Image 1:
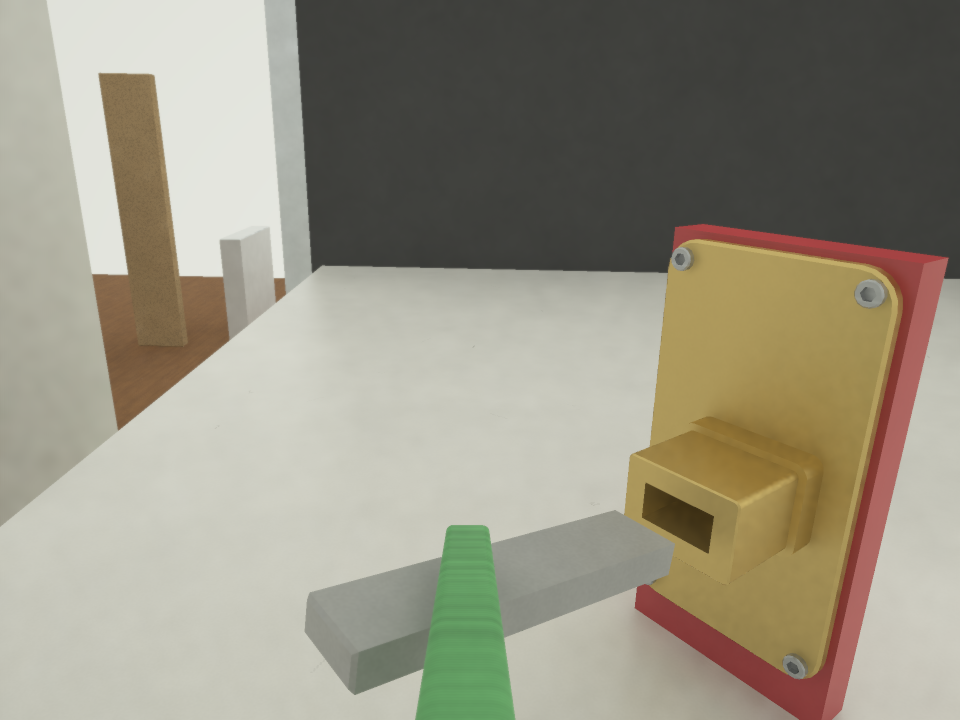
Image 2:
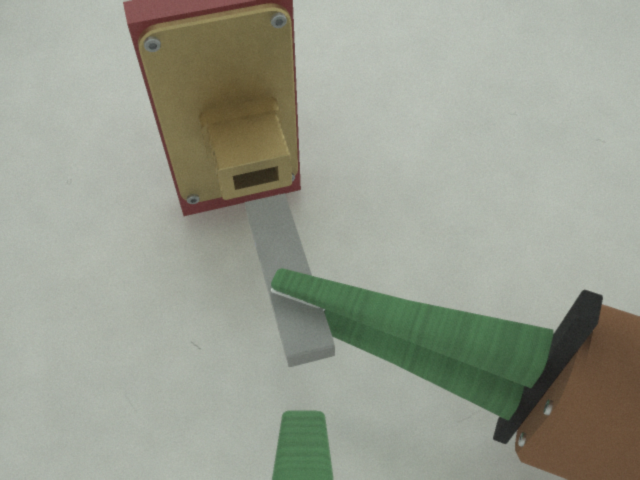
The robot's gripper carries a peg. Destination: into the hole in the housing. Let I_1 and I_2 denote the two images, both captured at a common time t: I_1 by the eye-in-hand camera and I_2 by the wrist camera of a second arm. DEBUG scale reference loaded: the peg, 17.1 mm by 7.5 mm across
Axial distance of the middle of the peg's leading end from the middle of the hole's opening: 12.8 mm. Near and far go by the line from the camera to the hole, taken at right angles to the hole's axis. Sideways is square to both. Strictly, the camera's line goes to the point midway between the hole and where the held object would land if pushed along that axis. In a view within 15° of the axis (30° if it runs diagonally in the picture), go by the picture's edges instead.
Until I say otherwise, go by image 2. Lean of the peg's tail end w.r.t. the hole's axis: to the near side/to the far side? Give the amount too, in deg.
Near side, 8 deg
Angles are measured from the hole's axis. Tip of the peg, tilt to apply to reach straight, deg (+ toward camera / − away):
8°
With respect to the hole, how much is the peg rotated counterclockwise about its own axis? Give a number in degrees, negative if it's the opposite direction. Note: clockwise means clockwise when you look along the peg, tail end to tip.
0
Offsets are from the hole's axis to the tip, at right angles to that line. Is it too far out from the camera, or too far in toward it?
Too far out from the camera, 1.1 mm.
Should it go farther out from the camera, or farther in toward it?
Farther in toward the camera, 1.1 mm.
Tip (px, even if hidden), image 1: (643, 540)
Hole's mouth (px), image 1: (675, 516)
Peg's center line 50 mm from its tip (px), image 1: (465, 597)
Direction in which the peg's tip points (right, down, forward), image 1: [0.78, -0.05, 0.62]
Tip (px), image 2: (265, 202)
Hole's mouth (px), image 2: (256, 178)
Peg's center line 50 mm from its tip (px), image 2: (293, 296)
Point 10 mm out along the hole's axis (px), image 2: (261, 196)
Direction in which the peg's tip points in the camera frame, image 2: [-0.26, -0.73, 0.63]
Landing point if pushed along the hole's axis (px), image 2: (258, 179)
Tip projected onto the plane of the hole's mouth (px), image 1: (678, 522)
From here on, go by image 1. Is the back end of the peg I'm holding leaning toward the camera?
Yes.
